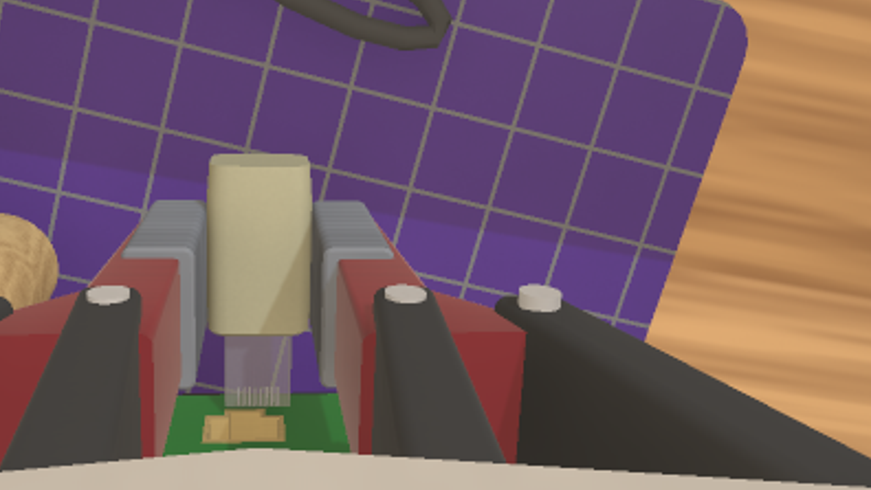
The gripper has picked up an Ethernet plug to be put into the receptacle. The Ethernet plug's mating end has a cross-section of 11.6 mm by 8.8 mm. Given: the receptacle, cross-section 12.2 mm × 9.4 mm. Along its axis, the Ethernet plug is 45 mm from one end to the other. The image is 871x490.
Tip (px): (258,399)
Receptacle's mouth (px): (244,428)
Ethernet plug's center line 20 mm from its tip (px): (258,295)
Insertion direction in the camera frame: [-0.02, 0.98, 0.20]
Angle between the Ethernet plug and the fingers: 90.0°
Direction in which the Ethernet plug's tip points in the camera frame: [-0.02, 0.98, 0.20]
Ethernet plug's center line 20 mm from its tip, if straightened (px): (258,295)
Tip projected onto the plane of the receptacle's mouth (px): (257,406)
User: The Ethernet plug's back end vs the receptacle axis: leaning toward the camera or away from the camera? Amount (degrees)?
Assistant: 0.0°
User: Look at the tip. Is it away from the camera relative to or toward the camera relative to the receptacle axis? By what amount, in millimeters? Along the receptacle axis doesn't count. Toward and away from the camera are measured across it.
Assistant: 8 mm away
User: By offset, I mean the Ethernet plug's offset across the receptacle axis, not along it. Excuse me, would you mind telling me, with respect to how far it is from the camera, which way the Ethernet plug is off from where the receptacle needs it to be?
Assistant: Too far from the camera
